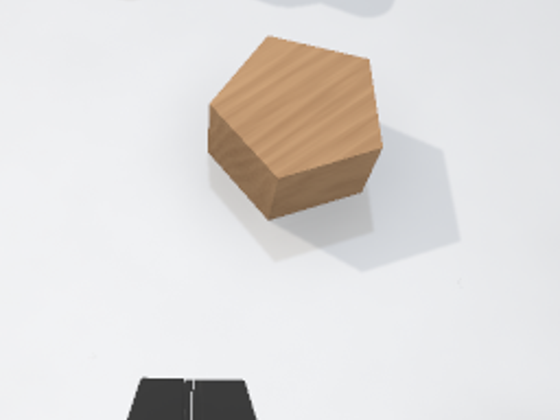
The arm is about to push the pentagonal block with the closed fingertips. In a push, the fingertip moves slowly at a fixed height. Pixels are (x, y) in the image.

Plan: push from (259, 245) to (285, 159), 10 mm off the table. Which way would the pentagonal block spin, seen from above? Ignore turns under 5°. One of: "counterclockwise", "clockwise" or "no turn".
no turn
